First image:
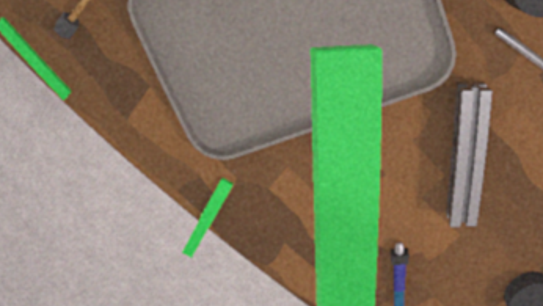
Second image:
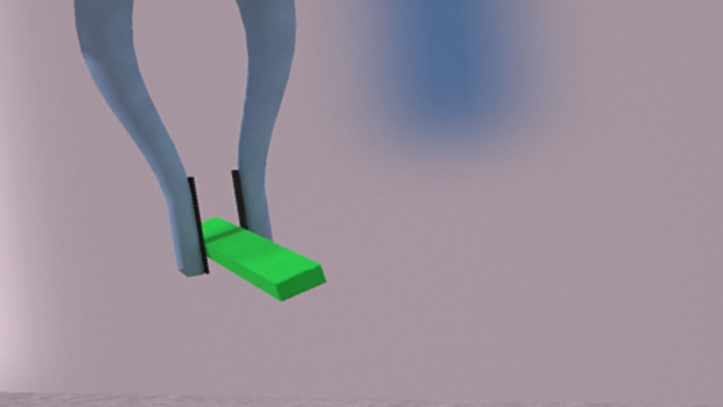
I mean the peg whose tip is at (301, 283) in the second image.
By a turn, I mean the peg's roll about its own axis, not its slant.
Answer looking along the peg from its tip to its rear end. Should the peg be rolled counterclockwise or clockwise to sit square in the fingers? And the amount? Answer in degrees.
clockwise, 12°
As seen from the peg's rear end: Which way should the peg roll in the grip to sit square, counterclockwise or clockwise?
counterclockwise
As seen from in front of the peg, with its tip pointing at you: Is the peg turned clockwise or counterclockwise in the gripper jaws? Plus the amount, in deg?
counterclockwise, 12°
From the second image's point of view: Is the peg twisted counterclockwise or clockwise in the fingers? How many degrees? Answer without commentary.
counterclockwise, 12°
